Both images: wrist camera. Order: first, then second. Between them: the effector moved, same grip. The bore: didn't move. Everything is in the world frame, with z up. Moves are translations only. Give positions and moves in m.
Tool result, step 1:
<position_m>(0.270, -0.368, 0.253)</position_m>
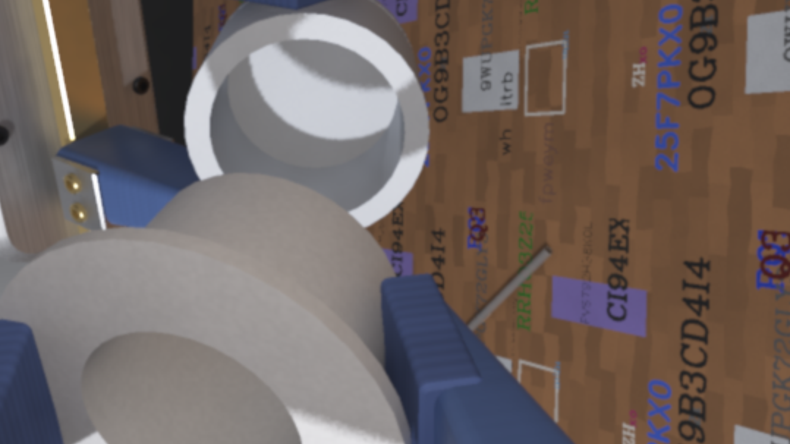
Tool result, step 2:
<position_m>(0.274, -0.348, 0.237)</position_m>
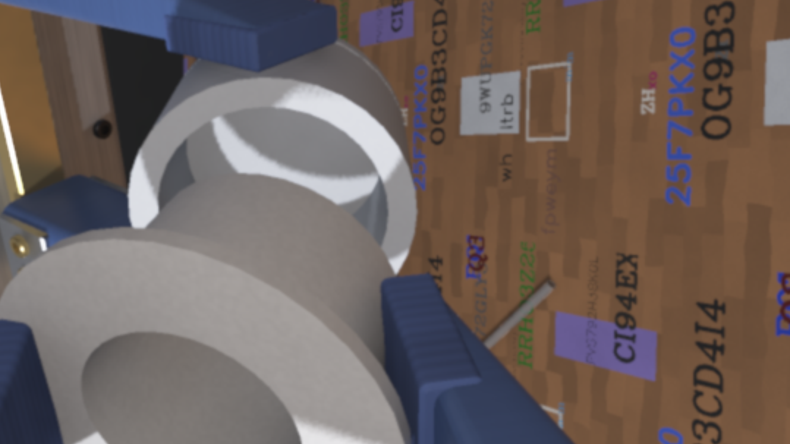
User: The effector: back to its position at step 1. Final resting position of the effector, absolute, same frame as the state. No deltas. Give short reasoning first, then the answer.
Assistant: Now at (0.274, -0.348, 0.237)
Move by (-0.004, -0.020, 0.016)
x: 0.274 - 0.004 = 0.270
y: -0.348 - 0.020 = -0.368
z: 0.237 + 0.016 = 0.253
Answer: (0.270, -0.368, 0.253)
